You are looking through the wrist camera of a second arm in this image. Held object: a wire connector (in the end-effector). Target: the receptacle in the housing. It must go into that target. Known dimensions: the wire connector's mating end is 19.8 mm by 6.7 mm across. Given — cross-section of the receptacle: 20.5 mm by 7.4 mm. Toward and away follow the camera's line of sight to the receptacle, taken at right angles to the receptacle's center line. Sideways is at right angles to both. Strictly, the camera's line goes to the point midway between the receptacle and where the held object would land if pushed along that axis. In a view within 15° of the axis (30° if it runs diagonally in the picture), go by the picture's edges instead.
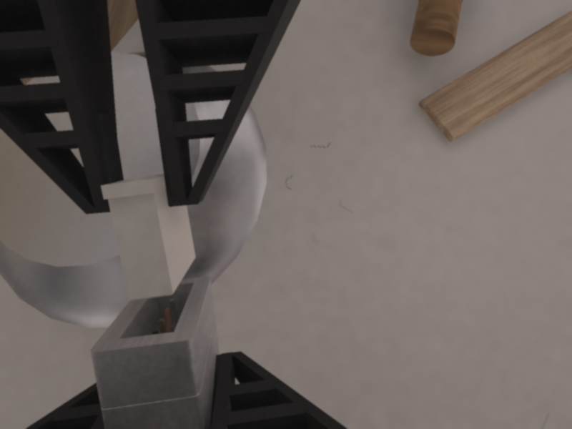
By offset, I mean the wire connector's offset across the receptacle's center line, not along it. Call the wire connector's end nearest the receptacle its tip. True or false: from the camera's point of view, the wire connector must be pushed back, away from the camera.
False
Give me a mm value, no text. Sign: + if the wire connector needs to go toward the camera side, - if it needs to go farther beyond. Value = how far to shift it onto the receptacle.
5
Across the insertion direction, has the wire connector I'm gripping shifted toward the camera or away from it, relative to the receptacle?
It has shifted away from the camera.
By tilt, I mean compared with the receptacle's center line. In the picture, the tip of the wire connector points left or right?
right
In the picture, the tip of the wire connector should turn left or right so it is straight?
left
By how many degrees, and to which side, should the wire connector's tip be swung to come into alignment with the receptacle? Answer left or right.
3 degrees, left
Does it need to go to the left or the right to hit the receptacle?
left
